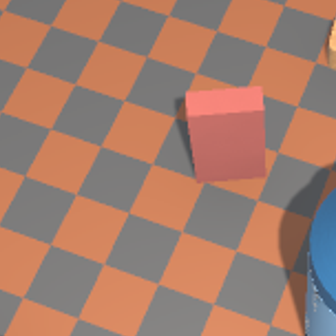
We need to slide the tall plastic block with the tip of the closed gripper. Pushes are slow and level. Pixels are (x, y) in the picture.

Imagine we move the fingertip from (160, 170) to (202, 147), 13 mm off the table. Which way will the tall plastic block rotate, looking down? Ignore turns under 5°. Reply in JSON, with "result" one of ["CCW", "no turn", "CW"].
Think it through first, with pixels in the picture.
In the picture, it goes mostly right.
The center of mass is at (227, 137). Projected to the push's height, it's at (229, 157).
The push's line passes above the center of mass.
Pushing right, above the center of mass, turns it clockwise.
Answer: {"result": "CW"}
